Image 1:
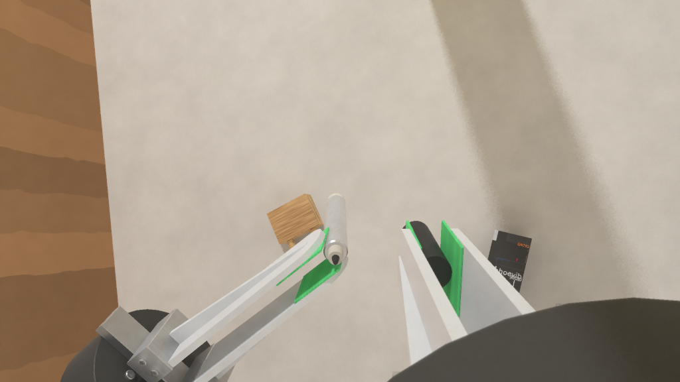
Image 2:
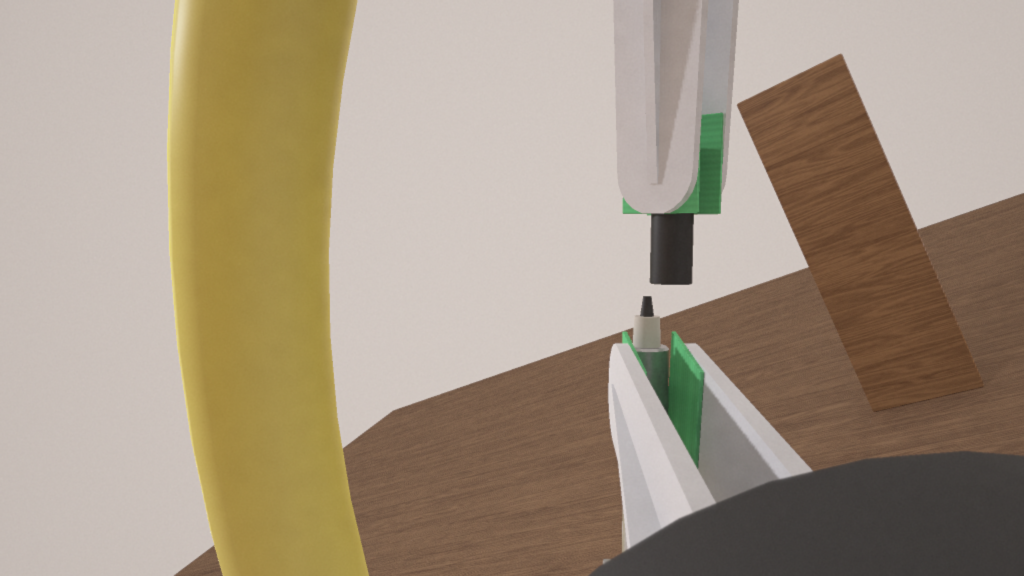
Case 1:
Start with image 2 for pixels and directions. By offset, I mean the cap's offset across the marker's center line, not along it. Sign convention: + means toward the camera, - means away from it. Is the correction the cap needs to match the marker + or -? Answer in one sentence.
The correction is +.

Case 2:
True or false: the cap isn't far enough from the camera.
False

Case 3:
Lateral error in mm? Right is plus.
6.0 mm

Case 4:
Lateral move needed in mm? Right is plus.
-6.0 mm
